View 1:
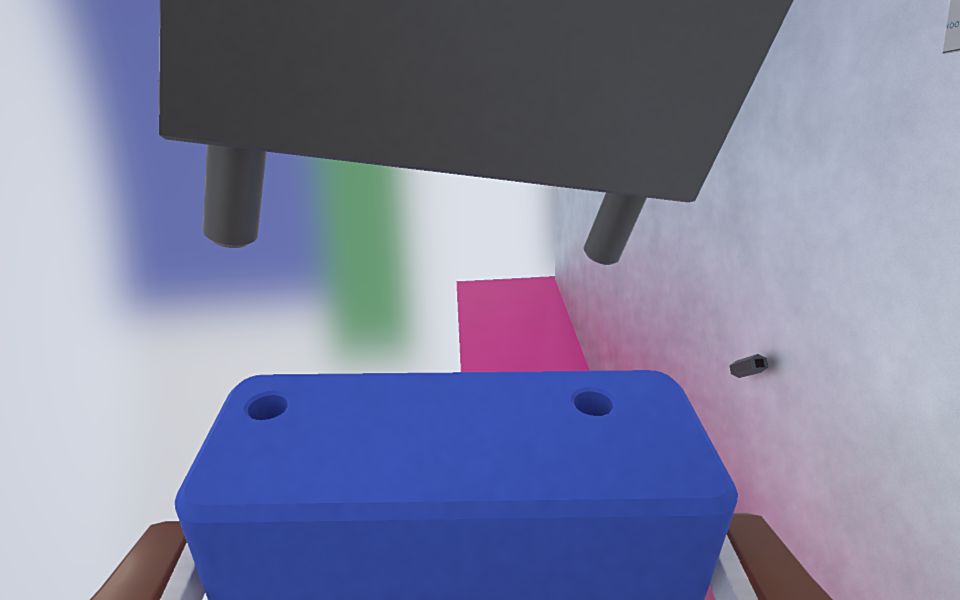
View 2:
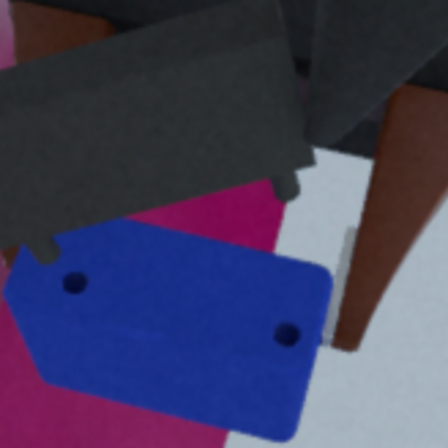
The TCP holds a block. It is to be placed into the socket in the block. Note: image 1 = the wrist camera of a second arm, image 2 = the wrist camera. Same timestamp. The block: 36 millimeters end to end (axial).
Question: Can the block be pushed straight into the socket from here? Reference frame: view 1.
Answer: No. Swing the block's tail end 15 deg left, pivoting on its leading end. Twist it 23 deg clockwise, as seen from its tail end. Shift the block 2.0 mm left and 2.9 mm away from the camera. Then slide it straight in.

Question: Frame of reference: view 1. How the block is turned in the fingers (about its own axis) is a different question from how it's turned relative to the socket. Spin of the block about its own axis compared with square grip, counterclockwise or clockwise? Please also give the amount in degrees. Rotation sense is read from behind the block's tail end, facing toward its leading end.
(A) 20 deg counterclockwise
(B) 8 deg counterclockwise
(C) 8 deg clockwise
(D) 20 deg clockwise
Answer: B
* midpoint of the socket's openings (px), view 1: (430, 403)
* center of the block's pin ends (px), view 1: (444, 250)
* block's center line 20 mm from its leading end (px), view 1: (500, 50)
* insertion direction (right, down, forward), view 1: [0.00, 0.87, 0.50]
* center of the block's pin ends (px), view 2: (167, 225)
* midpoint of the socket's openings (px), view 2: (179, 307)
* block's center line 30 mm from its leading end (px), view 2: (102, 97)
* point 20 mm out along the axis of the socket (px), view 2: (175, 252)
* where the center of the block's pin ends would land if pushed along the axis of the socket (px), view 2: (172, 291)
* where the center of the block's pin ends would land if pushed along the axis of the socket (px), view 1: (447, 417)

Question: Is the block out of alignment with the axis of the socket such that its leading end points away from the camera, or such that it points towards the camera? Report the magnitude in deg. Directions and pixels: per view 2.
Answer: towards, 6 deg
